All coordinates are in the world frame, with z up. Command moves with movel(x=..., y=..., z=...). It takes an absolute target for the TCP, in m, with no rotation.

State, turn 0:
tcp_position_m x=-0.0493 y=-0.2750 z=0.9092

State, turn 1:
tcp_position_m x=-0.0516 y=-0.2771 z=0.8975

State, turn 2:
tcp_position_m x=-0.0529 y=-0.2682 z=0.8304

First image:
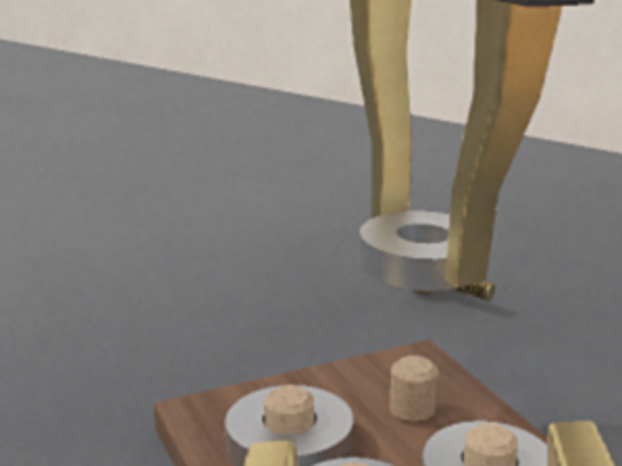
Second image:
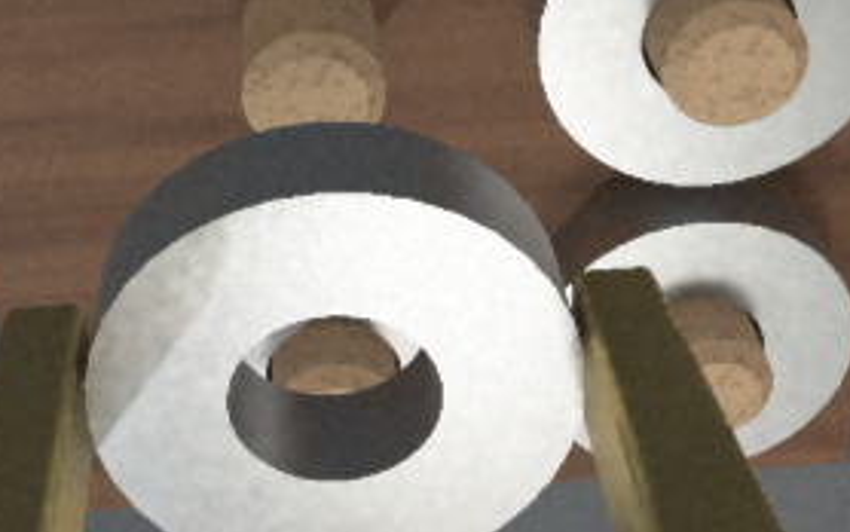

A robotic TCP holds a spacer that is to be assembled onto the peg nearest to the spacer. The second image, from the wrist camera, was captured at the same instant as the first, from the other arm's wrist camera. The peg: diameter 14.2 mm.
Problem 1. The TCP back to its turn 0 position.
movel(x=-0.0493, y=-0.2750, z=0.9092)

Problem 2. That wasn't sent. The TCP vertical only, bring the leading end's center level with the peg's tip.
movel(x=-0.0529, y=-0.2682, z=0.7974)

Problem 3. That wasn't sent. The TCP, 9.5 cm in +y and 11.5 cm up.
movel(x=-0.0529, y=-0.1732, z=0.9454)
